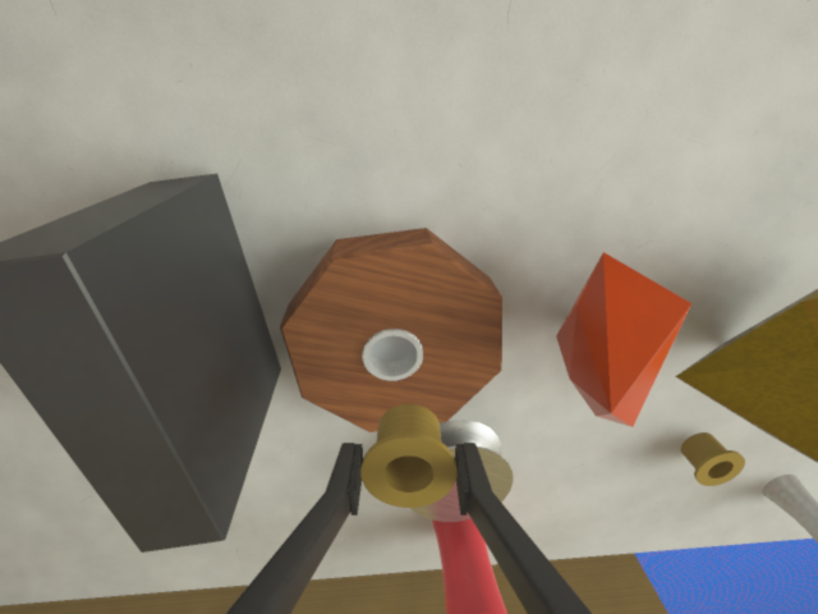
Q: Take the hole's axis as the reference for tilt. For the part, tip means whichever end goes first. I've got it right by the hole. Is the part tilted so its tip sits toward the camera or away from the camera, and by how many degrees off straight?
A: Tip away from the camera, 4°

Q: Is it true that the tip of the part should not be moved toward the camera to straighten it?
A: No

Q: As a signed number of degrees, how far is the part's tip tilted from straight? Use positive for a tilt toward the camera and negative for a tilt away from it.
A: -4°

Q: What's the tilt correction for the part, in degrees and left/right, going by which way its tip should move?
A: 4° left

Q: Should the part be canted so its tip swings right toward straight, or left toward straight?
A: Left

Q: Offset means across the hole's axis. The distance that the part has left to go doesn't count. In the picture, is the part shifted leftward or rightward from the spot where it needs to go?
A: It's shifted rightward.

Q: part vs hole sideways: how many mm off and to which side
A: 3.6 mm, right
